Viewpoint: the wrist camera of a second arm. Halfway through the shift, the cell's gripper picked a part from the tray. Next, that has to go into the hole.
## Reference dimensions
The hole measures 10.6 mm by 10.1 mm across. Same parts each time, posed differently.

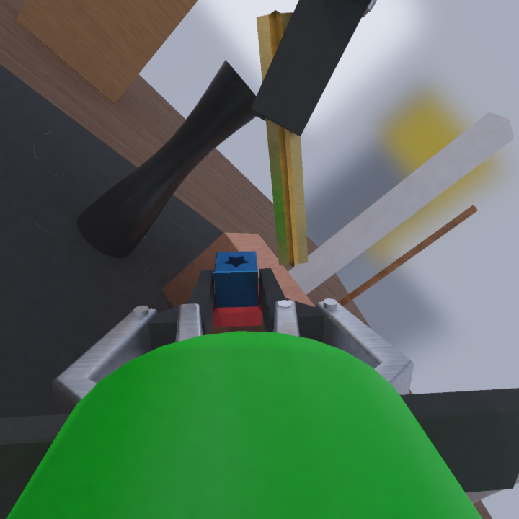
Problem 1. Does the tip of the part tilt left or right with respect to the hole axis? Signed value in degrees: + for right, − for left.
6.5
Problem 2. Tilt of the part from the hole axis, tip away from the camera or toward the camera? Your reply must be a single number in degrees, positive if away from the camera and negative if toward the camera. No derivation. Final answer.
-7.5
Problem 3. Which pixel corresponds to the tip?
(293, 262)

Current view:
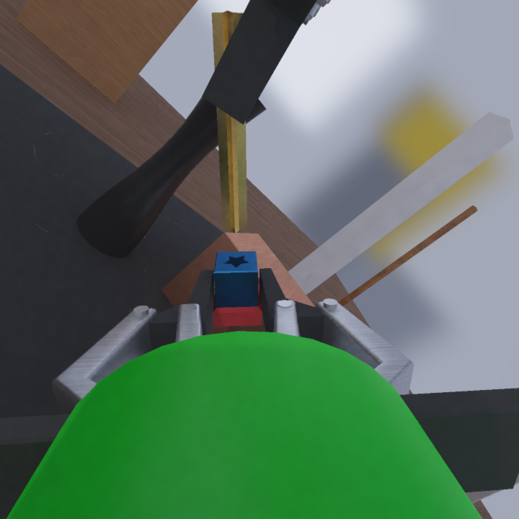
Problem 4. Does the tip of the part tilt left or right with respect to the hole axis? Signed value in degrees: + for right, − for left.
0.0
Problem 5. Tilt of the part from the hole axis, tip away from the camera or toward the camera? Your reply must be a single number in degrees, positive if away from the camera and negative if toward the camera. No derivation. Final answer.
0.0
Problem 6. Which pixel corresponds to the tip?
(235, 228)

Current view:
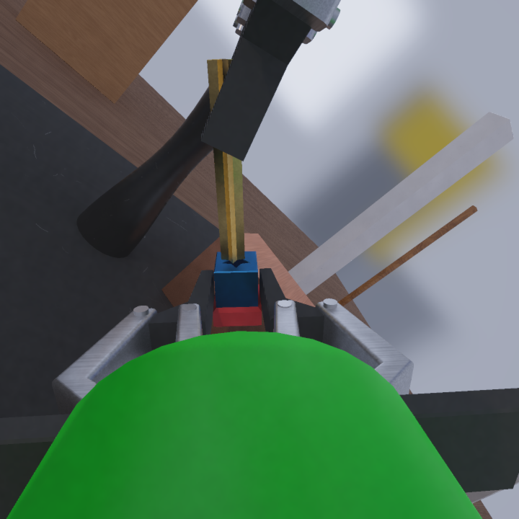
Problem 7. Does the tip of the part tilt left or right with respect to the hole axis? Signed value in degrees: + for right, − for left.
0.7
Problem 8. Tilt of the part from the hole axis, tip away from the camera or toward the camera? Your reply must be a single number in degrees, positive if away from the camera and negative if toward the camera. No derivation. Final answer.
1.0
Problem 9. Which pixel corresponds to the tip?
(233, 257)
